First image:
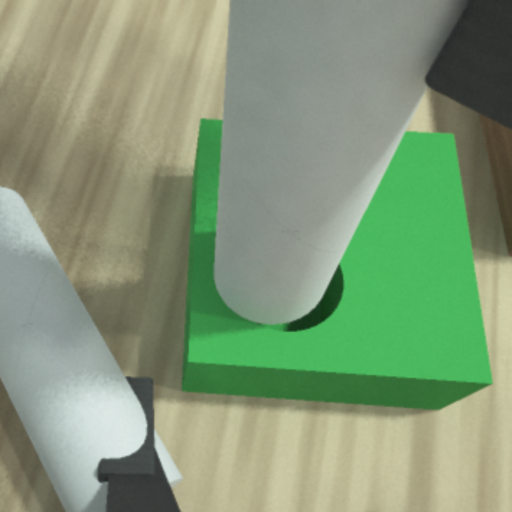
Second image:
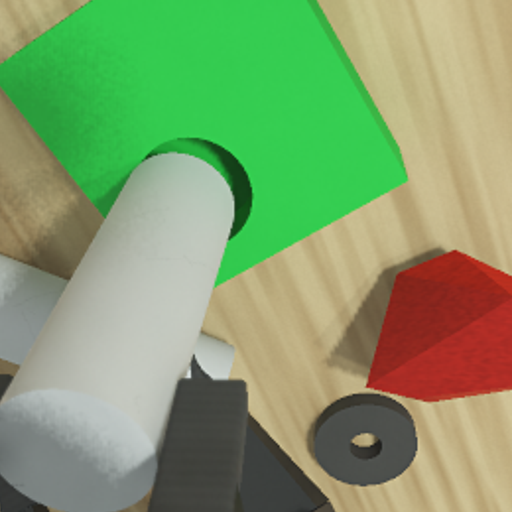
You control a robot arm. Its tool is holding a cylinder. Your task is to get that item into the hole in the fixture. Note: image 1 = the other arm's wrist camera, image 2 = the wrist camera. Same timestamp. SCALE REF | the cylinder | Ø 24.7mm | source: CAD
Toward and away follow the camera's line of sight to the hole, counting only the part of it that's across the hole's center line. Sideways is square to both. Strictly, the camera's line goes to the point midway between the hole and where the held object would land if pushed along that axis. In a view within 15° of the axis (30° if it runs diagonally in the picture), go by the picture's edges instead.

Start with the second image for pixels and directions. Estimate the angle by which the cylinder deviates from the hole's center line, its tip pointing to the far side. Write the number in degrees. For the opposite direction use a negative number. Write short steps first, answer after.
If it were straight, the cylinder would be seen about 24° from end-on
It's seen about 29° from end-on
Its tail end leans 29 - 24 = 5° to the far side, so its tip points to the near side
So: -5
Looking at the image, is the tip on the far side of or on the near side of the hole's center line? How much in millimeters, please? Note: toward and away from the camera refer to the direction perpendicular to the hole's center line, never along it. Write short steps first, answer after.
The second image: tip at [179, 204], hole at [193, 195]
The first image: tip at [270, 272], hole at [284, 276]
Let g be the gap along the axis, d the offset away from the second image's camera, and s the offset to the right in the second image
s ≈ -2.2 mm
In the second image it looks 3.0 mm out along the axis: 0.39 g + 0.92 d + 0.01 s = 3.0
In the first image it looks -0.4 mm out along the axis: 0.52 g - 0.75 d - 0.41 s = -0.4
Solving: g = 1.4 mm, d = 2.7 mm
So: Far side, 2.7 mm
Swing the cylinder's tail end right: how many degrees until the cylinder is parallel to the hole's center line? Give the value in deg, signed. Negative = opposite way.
2
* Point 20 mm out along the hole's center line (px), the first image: [309, 226]
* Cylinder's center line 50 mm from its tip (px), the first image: [314, 104]
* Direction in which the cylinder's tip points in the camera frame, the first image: [0.09, 0.33, 0.94]
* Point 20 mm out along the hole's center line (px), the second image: [181, 232]
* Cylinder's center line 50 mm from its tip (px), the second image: [123, 334]
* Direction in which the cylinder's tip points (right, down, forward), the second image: [0.06, -0.58, 0.81]
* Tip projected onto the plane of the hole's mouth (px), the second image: [180, 202]
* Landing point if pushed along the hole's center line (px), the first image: [268, 275]
